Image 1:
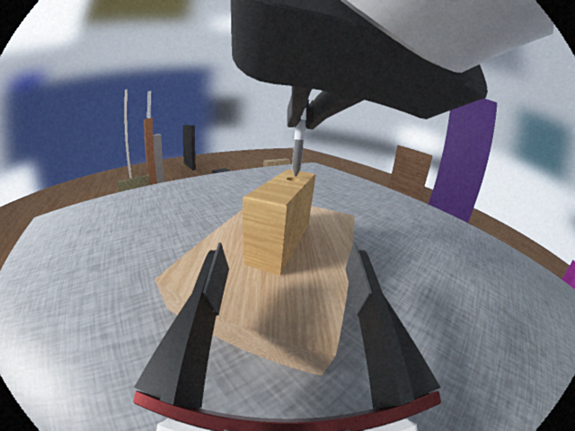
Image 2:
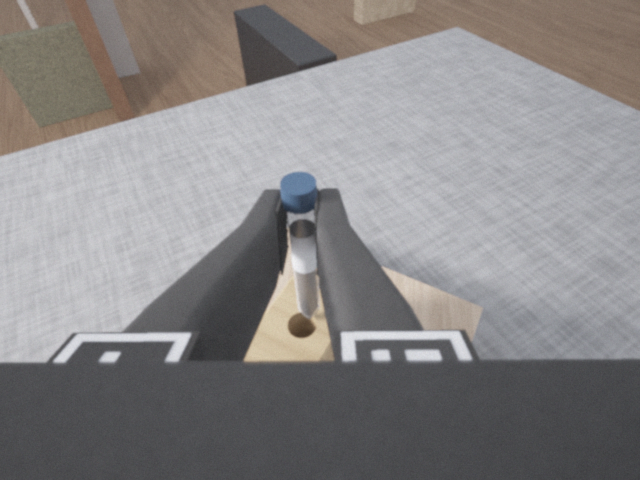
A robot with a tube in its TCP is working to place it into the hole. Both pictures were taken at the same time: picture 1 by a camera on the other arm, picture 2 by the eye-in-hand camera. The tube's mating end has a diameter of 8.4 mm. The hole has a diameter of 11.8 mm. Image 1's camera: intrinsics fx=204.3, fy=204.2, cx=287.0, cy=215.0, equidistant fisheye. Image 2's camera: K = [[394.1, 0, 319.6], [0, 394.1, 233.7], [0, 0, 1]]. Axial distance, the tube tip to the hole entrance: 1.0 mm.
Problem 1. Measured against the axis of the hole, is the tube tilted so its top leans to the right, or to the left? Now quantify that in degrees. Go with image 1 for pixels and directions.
0°

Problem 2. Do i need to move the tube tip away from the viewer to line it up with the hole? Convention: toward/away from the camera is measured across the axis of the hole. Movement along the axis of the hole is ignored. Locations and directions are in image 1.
no

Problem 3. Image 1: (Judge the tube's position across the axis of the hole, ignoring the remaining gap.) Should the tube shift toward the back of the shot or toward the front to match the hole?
Toward the front

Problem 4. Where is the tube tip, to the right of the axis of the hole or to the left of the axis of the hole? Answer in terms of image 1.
right

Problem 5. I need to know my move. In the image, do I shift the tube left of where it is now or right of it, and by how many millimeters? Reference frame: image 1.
Left of it, 2 mm

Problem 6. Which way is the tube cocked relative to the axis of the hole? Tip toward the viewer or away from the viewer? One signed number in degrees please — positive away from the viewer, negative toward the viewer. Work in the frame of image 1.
-1

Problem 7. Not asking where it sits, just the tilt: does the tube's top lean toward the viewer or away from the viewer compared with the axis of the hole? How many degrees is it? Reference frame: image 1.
1° away

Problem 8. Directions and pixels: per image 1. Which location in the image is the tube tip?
(295, 177)

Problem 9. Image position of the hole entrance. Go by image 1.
(292, 179)

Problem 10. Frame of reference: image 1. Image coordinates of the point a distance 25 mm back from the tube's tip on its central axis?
(298, 149)

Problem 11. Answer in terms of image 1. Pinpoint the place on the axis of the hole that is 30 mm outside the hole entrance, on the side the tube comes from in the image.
(296, 145)

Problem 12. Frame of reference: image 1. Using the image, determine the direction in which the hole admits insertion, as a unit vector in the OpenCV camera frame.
[-0.09, 0.89, 0.45]

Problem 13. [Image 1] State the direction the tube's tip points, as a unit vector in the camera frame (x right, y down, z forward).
[-0.09, 0.90, 0.43]

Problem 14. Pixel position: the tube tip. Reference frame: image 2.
(309, 316)

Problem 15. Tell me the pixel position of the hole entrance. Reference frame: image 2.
(302, 324)

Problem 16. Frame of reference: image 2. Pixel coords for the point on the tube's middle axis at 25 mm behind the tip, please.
(306, 279)

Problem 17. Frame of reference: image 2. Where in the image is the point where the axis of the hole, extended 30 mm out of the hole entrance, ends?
(296, 280)

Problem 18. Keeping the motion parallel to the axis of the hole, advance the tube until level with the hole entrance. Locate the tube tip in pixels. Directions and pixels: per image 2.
(310, 317)

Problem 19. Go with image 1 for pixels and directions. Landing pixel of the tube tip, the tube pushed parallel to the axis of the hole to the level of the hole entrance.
(295, 178)
